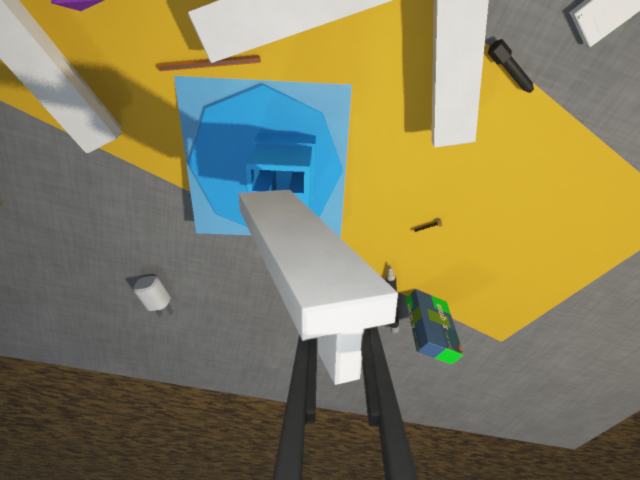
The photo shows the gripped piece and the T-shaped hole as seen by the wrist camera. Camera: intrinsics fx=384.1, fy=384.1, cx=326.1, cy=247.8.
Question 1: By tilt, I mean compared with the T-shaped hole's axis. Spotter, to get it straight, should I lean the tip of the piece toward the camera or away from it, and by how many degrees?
Toward the camera, 13°

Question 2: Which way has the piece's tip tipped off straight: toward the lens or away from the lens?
Away from the lens, by 13°.

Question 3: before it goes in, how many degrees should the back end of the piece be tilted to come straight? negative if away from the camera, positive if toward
-13°

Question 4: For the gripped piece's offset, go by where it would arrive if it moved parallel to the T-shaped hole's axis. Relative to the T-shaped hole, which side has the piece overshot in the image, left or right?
Left

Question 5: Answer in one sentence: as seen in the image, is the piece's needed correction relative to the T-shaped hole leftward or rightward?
Its needed correction is rightward.

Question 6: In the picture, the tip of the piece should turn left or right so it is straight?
right

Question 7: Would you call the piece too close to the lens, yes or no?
No

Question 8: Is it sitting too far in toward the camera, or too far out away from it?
Too far out away from it
